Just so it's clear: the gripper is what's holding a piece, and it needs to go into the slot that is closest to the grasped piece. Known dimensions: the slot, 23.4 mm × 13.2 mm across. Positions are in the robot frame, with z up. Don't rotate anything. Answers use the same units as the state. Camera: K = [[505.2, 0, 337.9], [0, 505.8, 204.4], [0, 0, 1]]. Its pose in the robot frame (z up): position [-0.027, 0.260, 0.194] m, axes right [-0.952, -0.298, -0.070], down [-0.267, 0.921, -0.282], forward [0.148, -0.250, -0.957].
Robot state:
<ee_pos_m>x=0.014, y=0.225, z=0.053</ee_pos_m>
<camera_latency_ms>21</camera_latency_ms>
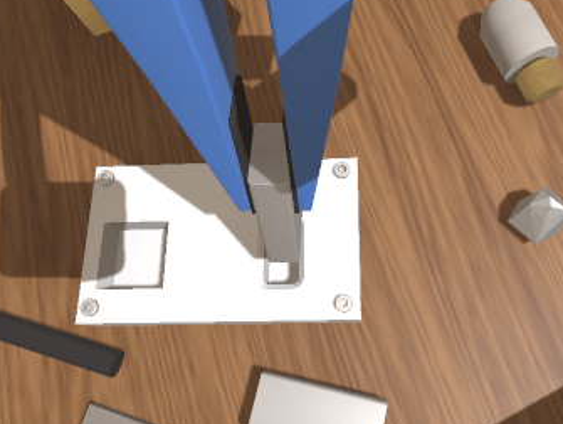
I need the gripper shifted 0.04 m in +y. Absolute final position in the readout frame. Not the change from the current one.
x=0.014, y=0.265, z=0.053
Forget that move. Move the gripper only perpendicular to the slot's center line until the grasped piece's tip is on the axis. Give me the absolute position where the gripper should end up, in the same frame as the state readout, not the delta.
x=0.017, y=0.229, z=0.053
